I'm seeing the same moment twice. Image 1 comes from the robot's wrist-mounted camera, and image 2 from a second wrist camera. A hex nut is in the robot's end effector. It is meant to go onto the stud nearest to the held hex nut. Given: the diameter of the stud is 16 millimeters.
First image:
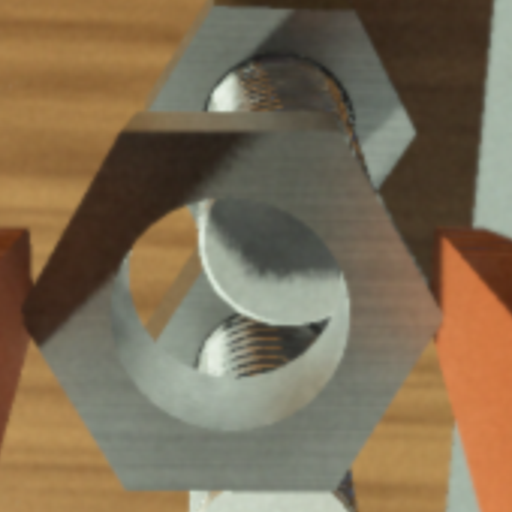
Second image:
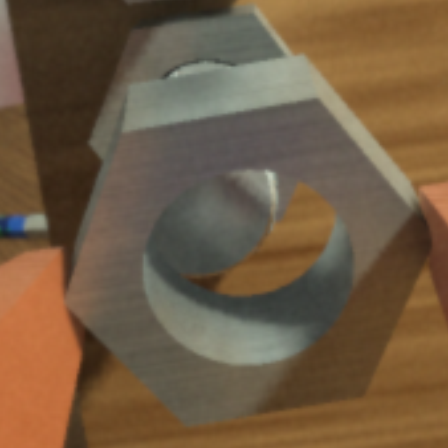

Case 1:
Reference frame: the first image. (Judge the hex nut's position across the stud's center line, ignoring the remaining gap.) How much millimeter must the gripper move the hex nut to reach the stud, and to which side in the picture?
4.7 mm to the right
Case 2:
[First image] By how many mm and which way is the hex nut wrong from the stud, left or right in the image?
4.7 mm left
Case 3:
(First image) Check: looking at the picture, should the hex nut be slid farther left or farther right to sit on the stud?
Farther right
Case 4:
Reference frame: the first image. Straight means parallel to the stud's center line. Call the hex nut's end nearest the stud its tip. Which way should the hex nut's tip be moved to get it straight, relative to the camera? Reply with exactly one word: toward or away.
toward
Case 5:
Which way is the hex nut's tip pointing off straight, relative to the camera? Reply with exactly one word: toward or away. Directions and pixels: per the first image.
away
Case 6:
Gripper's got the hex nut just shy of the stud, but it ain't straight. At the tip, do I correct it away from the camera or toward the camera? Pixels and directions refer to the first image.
Toward
